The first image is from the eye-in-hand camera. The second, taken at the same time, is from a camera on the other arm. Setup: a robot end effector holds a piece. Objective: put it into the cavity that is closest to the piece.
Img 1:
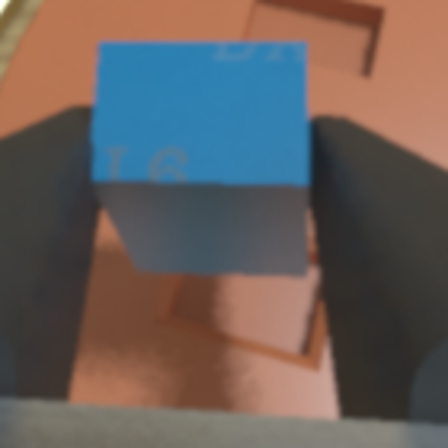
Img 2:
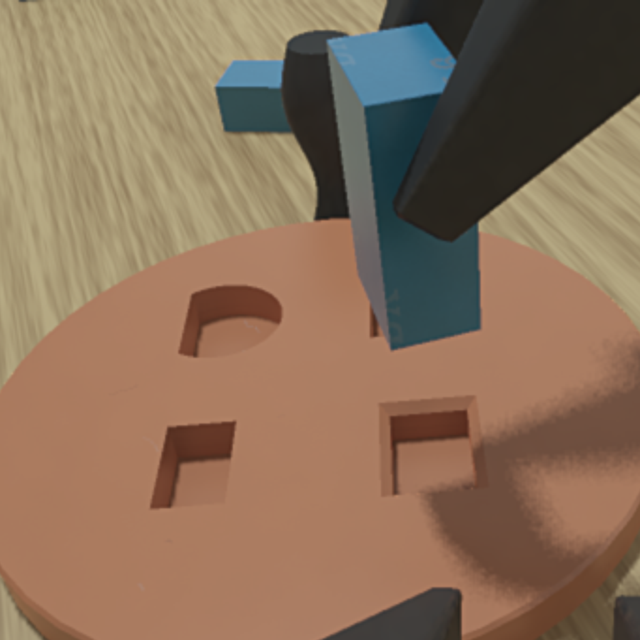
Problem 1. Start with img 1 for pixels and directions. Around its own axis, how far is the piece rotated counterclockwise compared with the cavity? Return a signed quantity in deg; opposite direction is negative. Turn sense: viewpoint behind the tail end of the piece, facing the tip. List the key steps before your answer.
Across its tip, its midline runs from [141, 214] to [307, 219]
Matched to the cavity, that would run from [144, 195] to [304, 238]
So it's rolled about 14° counterclockwise
So: +14
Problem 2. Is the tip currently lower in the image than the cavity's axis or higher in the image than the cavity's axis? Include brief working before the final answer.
Tip at [223, 216], cavity at [249, 283]
Gap along the axis ≈ 35.3 mm
Pushed straight in, it lands at [226, 274]
Its miss has a component of 9.3 px toward the top of the picture
Scale that way ≈ 6.54 px/mm
Offset = 9.3 / 6.54 = 1.4 mm
So: Higher
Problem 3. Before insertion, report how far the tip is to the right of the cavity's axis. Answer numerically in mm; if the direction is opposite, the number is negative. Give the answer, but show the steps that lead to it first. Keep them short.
Tip at [223, 216], cavity at [249, 283]
Gap along the axis ≈ 35.3 mm
Pushed straight in, it lands at [226, 274]
Its miss has a component of 22.8 px left
Scale that way ≈ 6.43 px/mm
Offset = 22.8 / 6.43 = 3.5 mm
So: -3.5
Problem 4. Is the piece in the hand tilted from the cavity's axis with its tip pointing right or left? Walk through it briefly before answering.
Tip at [223, 216]
30 mm back along its center line: [206, 142]
If it were straight, that would be at [219, 145]
The difference has a component of 12.9 px left
At about 9.33 px/mm, that's 12.9 / 9.33 = 1.4 mm
Its tail end leans asin(1.4 / 30) = 3° that way, so its tip points right
So: Right
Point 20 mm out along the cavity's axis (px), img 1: [250, 253]
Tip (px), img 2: [417, 301]
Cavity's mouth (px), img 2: [431, 443]
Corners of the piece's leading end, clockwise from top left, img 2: [357, 275], [441, 257], [481, 330], [390, 351]
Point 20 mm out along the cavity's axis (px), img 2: [424, 360]
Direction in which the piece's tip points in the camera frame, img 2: [0.03, 0.71, 0.70]
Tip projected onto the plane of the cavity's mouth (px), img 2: [430, 456]
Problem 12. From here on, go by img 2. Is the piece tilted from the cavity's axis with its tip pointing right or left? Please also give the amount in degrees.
0°
